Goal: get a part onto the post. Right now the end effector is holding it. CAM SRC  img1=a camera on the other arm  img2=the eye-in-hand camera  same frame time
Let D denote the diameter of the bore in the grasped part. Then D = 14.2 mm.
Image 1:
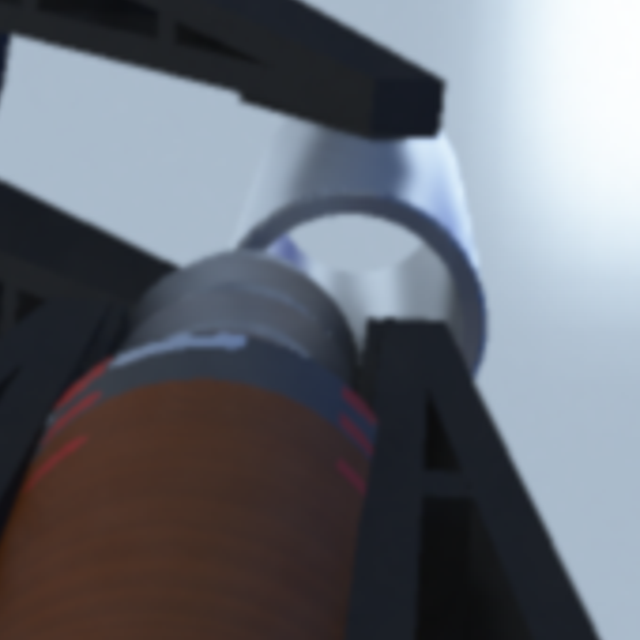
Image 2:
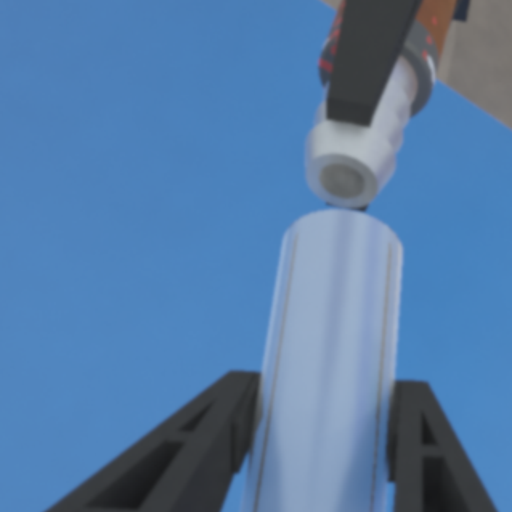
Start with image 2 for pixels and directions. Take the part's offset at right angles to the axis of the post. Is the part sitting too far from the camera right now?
Yes
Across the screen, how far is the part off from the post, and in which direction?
3.0 mm to the right
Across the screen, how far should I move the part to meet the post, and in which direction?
3.0 mm to the left
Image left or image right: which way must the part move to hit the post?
Image left
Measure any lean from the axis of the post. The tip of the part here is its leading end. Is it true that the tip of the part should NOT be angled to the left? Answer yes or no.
yes
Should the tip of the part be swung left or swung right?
It should be swung right.
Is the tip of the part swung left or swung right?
It's swung left.
